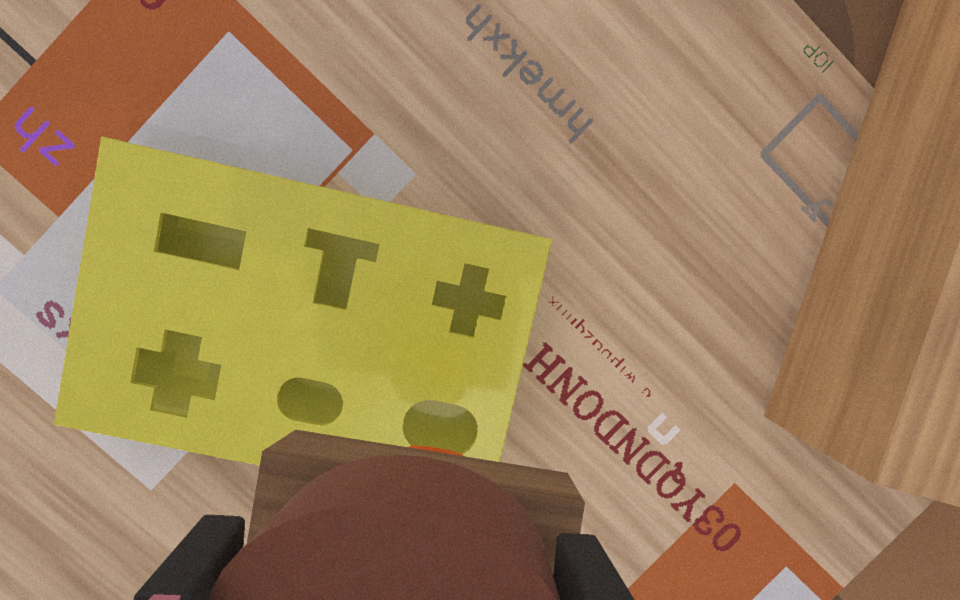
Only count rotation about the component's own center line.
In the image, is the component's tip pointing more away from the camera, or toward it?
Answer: away
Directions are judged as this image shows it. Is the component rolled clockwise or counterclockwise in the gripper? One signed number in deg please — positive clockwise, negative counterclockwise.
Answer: 5
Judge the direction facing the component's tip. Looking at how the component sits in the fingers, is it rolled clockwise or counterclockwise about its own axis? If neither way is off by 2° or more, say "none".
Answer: counterclockwise
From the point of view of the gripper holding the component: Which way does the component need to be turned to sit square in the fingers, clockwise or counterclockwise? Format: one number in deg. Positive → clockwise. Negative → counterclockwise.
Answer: -5
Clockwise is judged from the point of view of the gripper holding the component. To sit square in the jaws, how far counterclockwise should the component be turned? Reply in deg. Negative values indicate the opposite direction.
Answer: 5
